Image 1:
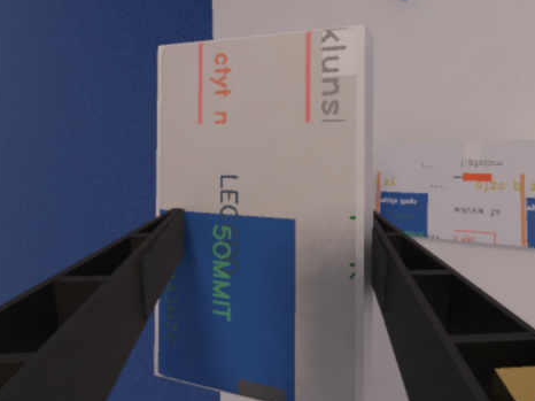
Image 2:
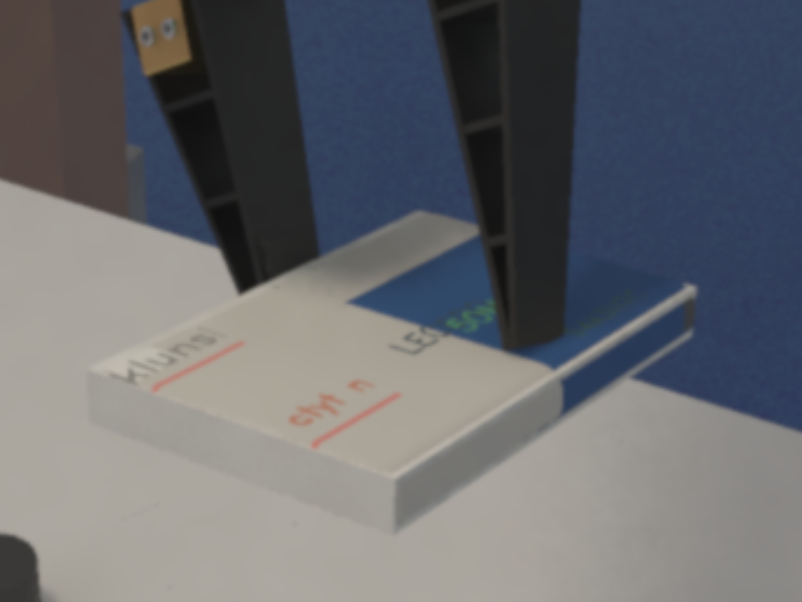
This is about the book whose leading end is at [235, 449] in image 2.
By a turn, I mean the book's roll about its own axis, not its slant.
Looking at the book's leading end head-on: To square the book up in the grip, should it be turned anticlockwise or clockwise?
anticlockwise
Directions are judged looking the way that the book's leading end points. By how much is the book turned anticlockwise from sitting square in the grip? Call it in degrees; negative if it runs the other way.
25
